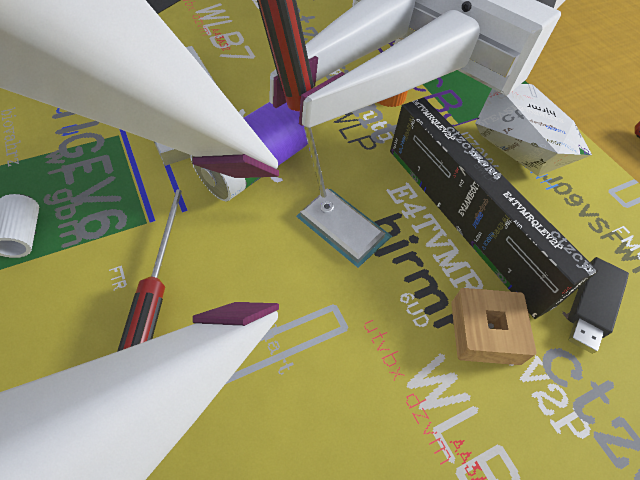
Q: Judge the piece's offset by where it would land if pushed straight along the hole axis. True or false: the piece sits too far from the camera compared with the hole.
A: True
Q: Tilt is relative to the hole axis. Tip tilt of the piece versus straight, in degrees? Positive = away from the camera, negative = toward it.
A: -9.0°
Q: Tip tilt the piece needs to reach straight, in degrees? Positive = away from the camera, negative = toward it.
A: +9.0°
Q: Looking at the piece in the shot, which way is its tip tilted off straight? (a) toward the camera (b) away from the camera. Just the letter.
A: a
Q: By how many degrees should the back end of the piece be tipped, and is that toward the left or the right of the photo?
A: 8.5°, toward the right.
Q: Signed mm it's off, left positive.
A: 1.4 mm
